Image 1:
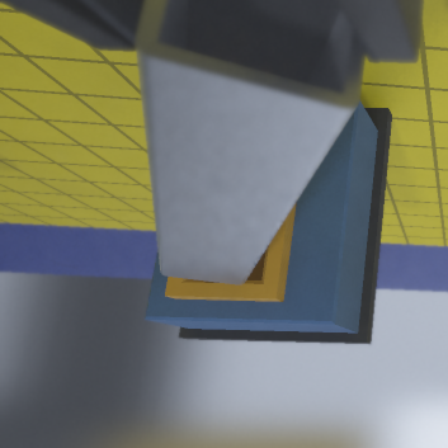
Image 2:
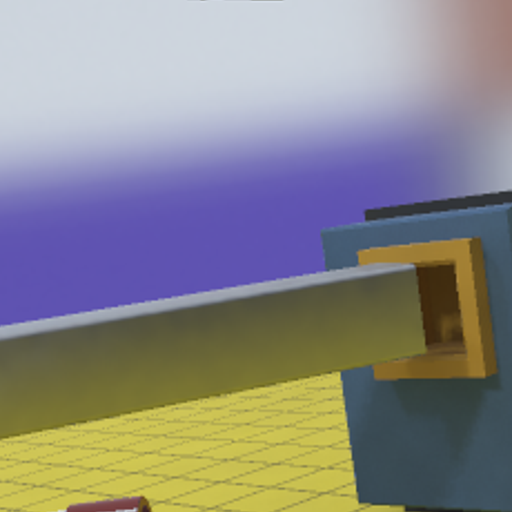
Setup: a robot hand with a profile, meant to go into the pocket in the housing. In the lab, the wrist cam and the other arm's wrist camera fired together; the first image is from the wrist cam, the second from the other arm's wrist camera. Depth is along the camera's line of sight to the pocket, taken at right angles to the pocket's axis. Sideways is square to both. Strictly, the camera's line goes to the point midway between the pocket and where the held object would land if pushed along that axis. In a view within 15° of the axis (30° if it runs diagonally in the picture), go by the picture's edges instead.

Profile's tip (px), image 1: (210, 244)
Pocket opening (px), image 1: (228, 243)
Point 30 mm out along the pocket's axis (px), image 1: (165, 211)
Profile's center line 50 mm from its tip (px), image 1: (222, 191)
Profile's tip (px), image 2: (401, 307)
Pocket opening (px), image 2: (419, 312)
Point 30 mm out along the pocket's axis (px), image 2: (339, 334)
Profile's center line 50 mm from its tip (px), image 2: (185, 347)
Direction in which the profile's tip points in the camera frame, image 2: [0.92, -0.18, 0.34]
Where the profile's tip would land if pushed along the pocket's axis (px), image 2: (421, 302)
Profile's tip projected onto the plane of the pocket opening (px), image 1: (224, 251)
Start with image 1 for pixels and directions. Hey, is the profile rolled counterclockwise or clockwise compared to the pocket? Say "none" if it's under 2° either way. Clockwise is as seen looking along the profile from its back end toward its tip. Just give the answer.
none
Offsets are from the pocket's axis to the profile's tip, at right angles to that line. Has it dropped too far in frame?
Yes
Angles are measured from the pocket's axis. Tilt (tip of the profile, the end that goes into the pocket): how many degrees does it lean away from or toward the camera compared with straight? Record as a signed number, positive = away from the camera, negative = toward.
28°
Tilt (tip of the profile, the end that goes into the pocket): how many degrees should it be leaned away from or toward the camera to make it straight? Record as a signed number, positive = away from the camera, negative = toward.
-28°
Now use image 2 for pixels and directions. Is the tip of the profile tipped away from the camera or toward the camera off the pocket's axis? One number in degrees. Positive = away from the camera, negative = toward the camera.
-30
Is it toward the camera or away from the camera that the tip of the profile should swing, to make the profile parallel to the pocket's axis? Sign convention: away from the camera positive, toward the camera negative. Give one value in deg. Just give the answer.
30
